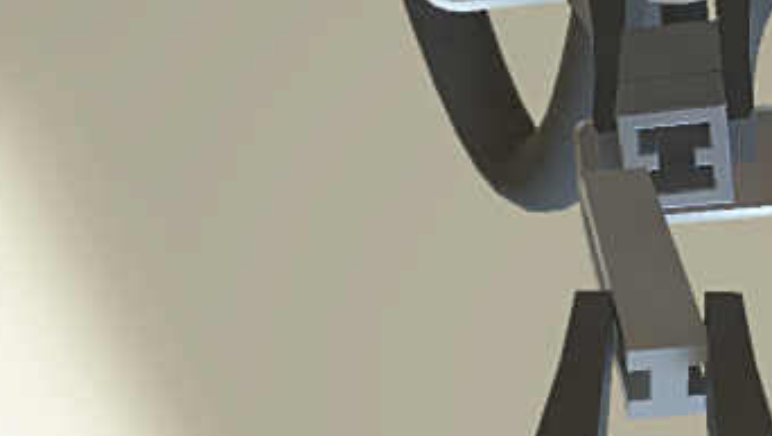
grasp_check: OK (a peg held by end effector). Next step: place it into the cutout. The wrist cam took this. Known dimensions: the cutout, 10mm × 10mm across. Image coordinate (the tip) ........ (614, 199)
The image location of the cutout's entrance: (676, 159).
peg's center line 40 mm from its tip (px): (665, 369)
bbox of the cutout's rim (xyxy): [637, 123, 713, 194]
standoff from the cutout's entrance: 9.8 mm
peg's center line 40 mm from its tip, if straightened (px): (600, 377)
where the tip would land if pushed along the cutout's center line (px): (616, 166)
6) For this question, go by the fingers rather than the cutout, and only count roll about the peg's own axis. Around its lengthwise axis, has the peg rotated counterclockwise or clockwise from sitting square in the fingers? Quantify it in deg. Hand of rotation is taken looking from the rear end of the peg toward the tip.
0 deg
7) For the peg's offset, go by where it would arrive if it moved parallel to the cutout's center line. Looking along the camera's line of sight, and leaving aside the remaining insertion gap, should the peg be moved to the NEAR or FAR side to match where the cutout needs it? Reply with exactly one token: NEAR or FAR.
NEAR
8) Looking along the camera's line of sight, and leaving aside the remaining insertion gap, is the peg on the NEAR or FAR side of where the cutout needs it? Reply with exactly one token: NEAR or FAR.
FAR
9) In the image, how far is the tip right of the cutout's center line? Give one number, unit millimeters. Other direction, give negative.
-8.2
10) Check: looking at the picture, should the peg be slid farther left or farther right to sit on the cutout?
Farther right
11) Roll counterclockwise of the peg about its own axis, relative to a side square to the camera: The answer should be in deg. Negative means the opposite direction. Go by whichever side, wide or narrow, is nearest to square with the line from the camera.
-14
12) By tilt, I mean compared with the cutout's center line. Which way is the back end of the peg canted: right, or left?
It's canted right.
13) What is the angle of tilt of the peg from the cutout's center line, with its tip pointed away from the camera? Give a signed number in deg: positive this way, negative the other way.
1
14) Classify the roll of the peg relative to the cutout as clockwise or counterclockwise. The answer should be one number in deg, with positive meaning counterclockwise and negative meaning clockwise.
-7
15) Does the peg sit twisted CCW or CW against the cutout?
It sits twisted 7° CW.
